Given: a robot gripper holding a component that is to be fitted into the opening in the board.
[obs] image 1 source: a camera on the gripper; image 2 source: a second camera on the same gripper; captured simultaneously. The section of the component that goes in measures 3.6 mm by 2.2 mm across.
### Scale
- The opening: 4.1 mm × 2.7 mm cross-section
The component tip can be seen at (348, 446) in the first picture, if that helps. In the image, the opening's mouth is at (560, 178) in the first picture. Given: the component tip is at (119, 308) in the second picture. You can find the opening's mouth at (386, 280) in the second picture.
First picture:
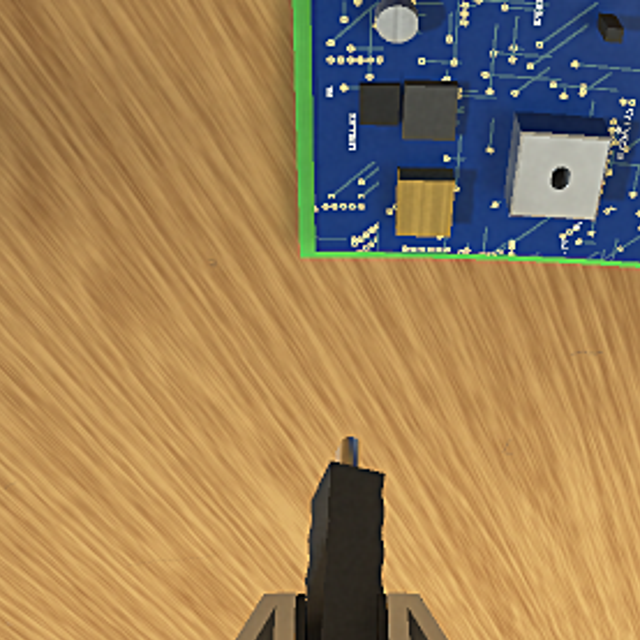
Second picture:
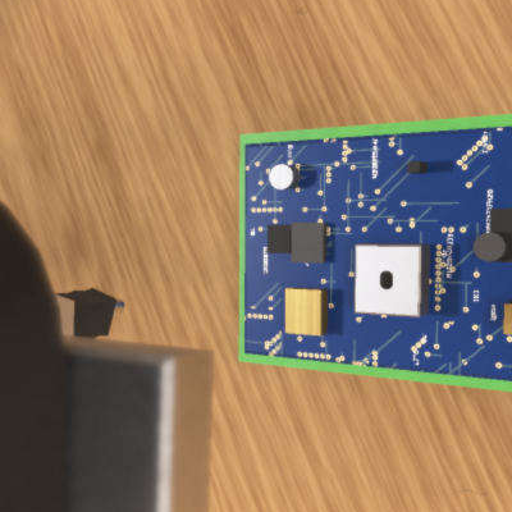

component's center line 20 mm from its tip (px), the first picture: (342, 600)
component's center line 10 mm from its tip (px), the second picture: (86, 314)
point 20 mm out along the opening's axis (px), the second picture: (352, 287)
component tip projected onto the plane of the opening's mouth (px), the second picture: (248, 286)
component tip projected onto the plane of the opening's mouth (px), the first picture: (345, 187)
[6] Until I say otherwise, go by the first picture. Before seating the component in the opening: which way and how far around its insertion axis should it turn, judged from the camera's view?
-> counterclockwise 18°
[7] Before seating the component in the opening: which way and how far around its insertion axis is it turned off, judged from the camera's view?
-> clockwise 18°
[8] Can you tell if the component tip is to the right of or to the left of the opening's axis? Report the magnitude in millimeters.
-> left, 32.0 mm
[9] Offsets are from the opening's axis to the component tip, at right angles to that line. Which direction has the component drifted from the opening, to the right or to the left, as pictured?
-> It has drifted to the left.
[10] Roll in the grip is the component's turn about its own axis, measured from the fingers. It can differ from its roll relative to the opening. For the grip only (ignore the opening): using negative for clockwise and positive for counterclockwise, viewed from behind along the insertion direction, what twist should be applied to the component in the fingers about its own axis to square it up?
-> 18°
